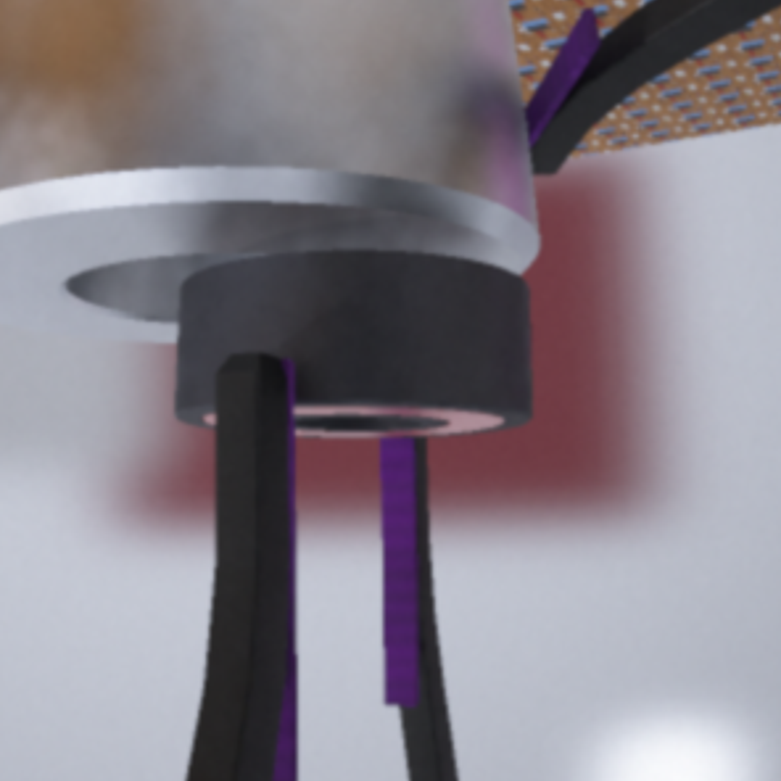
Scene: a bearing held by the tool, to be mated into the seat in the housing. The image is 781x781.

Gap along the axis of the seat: 4 mm
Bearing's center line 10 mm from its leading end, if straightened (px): (358, 383)
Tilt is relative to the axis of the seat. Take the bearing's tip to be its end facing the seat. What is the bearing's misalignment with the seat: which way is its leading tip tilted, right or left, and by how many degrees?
Right, 2.9 degrees
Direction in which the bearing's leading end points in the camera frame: [0.04, -0.95, 0.31]
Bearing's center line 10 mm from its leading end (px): (353, 383)
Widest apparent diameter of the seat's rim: 312 px
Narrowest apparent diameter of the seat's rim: 68 px
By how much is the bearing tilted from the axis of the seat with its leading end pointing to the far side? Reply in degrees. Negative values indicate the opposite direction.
0.6
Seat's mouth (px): (221, 294)
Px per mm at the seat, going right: 7.7
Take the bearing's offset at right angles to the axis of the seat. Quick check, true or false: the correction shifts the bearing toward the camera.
False
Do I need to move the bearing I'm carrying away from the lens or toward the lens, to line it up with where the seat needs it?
I need to move it away from the lens.
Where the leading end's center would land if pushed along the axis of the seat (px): (353, 262)
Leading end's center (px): (354, 296)
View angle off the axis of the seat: 77.5°
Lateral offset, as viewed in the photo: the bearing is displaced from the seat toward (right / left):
Right
